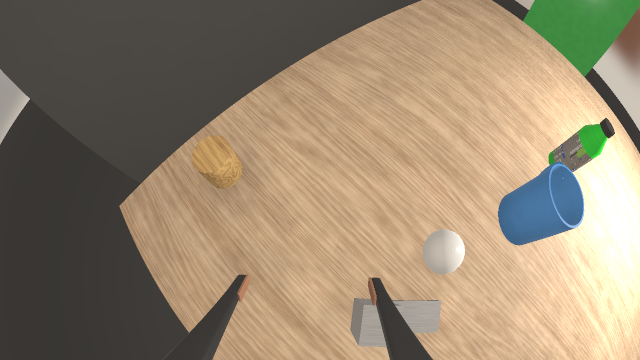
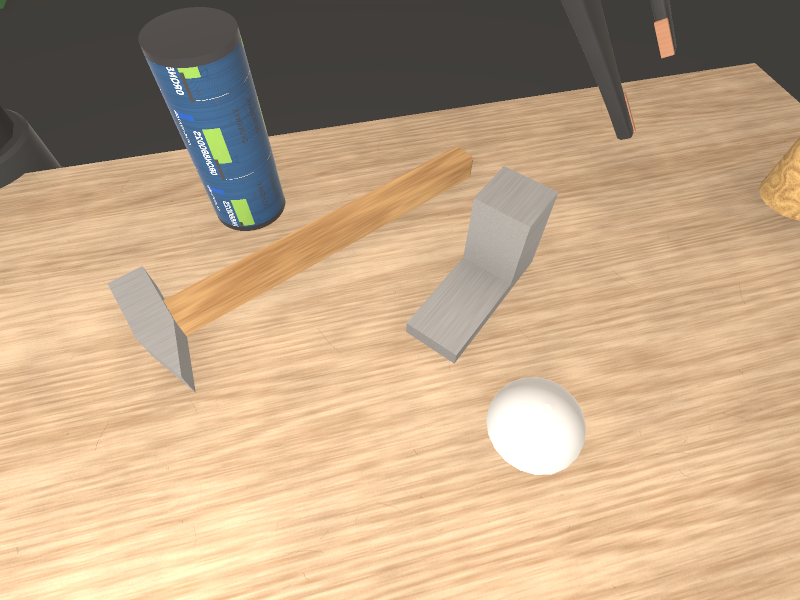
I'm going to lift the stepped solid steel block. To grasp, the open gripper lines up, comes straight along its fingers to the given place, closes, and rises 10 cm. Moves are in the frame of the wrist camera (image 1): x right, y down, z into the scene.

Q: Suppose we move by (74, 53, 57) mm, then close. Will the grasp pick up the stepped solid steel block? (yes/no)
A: yes

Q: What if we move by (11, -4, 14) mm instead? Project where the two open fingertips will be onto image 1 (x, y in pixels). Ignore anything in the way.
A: (269, 266) and (380, 267)

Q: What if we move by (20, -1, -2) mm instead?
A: (277, 280) and (397, 279)

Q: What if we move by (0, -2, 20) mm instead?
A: (256, 266) and (363, 268)

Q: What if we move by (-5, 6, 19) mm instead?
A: (250, 275) and (356, 278)
